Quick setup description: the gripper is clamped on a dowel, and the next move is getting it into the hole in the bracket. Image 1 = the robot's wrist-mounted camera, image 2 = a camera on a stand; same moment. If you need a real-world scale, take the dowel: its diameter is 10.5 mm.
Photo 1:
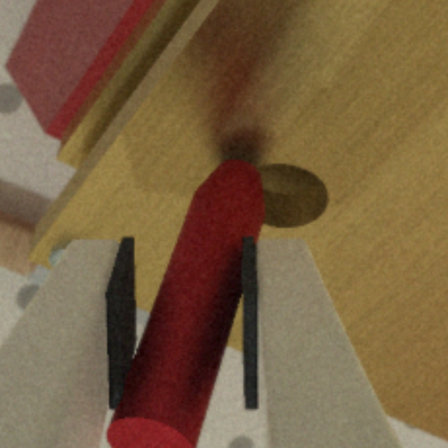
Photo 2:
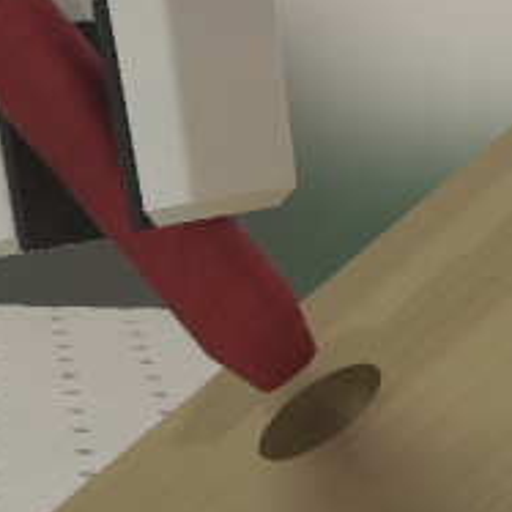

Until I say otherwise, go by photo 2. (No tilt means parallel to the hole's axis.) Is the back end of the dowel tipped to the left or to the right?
left
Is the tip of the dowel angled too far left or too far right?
Too far right
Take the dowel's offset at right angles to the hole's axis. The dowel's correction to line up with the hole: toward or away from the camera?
Toward
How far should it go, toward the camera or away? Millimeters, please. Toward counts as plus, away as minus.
+8 mm
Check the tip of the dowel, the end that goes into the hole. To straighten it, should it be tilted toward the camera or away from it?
Away from it
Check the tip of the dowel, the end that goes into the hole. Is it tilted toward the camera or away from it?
Toward the camera
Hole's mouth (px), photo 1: x=282, y=196
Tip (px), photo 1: x=238, y=177
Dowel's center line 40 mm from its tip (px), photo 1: x=164, y=400
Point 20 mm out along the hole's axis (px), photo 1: x=271, y=303
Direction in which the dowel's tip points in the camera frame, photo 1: [0.23, -0.68, 0.70]
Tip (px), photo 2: x=289, y=369
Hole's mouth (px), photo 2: x=319, y=411
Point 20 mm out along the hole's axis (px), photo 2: x=197, y=251
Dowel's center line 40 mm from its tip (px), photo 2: x=26, y=55
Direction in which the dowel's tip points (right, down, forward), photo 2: [0.65, 0.74, 0.16]
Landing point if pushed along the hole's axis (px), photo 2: x=300, y=384
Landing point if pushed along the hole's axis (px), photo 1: x=240, y=167
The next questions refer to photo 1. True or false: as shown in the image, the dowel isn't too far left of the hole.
False
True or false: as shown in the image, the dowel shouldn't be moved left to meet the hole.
True
